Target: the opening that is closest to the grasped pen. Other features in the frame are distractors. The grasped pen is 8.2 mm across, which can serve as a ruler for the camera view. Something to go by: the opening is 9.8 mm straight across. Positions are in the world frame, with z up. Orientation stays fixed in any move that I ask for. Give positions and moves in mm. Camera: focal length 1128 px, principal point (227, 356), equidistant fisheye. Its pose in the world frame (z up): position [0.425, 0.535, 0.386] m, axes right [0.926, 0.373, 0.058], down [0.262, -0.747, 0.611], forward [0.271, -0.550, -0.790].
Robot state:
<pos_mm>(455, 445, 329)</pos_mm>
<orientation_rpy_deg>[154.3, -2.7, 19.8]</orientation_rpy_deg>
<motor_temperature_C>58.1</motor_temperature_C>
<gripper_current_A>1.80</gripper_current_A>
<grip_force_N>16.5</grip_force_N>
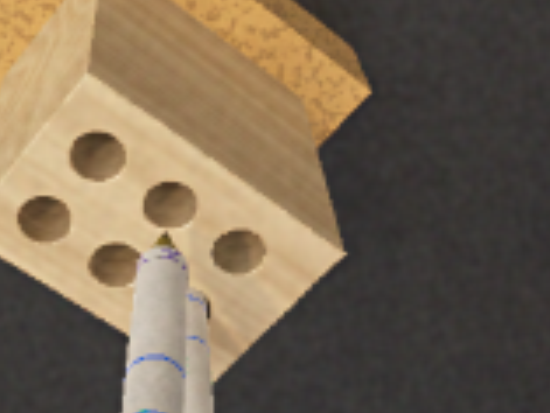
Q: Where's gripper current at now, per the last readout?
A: 1.80 A
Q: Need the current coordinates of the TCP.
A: (455, 445, 329)
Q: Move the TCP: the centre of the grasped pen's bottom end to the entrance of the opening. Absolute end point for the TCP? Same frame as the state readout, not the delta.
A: (457, 443, 316)
